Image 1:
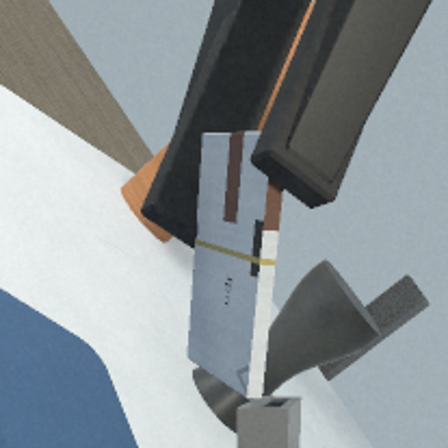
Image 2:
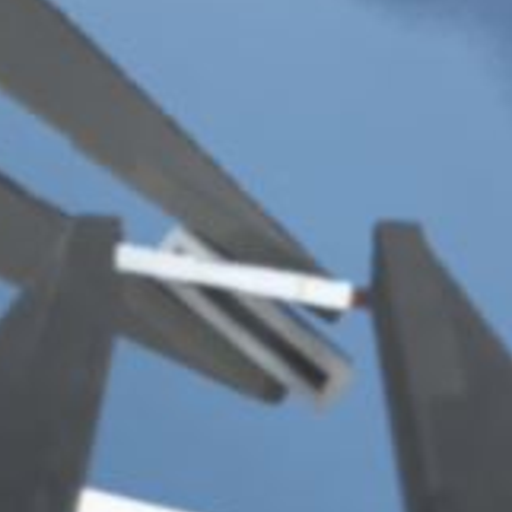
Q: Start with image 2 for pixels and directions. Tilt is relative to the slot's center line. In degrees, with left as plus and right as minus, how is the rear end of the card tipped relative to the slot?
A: +11°
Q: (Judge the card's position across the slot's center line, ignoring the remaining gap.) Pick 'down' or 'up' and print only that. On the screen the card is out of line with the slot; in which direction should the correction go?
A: down
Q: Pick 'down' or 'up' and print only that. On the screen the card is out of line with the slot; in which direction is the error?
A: up
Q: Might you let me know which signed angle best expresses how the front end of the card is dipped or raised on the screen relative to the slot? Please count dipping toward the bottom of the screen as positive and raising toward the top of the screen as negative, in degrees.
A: +2°
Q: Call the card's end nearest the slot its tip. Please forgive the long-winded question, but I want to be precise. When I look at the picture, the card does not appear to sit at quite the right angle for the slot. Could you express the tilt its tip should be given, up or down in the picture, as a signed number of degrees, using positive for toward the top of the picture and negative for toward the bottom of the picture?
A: +2°
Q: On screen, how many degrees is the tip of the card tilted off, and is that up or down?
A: 2°, down
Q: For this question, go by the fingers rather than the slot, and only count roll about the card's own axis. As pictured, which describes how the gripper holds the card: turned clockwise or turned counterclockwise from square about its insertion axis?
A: It's held turned clockwise from square.
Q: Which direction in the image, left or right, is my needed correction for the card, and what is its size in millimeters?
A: Left, 6.7 mm
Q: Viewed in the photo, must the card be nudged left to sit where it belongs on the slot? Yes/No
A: Yes
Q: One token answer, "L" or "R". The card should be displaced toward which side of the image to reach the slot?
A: L
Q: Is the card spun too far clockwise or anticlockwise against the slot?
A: anticlockwise
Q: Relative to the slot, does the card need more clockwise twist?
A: Yes.
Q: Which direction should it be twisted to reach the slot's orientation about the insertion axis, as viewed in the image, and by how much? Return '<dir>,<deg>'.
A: clockwise,30
